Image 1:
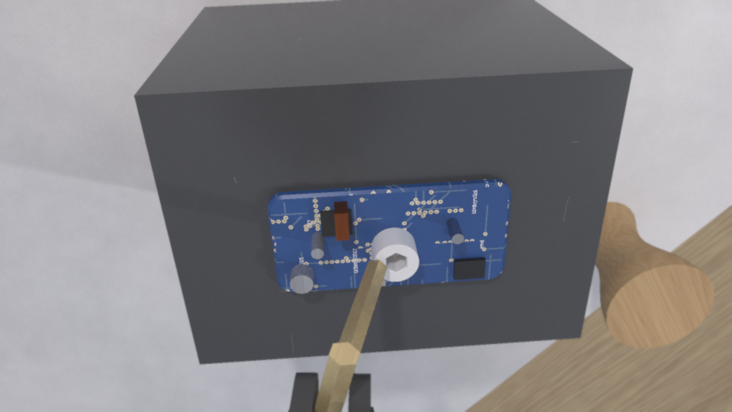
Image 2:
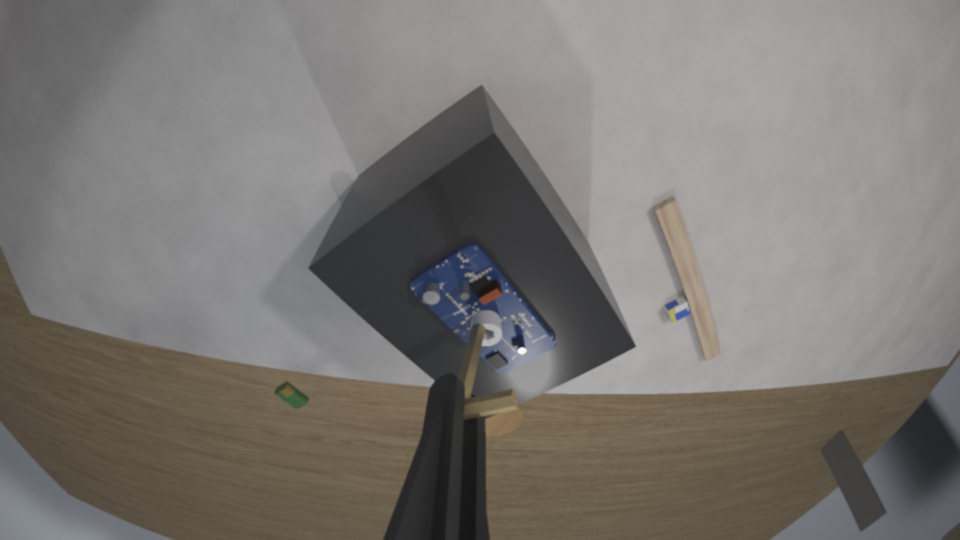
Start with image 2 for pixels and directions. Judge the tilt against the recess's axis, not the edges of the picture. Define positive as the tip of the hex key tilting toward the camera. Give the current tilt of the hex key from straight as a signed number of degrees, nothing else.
-14

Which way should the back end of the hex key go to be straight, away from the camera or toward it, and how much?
Away from the camera, 14 degrees.

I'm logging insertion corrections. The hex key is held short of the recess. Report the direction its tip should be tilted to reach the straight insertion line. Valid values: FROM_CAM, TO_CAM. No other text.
TO_CAM

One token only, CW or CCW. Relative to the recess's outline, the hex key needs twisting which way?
CCW

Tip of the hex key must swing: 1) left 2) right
1

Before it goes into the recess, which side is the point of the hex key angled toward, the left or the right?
It's angled toward the right.

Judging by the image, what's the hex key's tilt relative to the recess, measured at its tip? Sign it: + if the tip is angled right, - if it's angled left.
8°

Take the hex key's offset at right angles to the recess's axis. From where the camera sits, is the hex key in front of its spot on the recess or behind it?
in front

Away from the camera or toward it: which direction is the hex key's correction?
Away from the camera.

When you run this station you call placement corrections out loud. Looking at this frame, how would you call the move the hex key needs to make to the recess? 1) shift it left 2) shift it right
2
